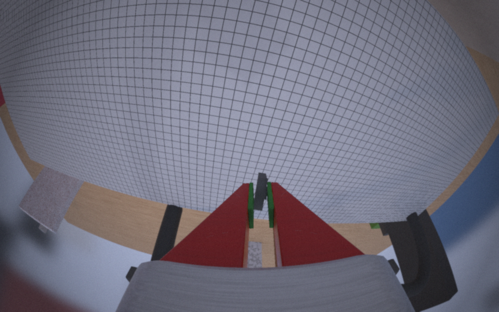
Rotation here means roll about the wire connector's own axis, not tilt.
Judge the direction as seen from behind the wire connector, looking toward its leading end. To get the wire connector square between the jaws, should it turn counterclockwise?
yes
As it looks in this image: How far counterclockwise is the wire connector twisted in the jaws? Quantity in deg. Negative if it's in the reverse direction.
-11
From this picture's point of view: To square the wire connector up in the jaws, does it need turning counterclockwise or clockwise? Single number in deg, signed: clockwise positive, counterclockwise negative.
-11
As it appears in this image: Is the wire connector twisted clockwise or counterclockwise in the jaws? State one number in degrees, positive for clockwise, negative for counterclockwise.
11
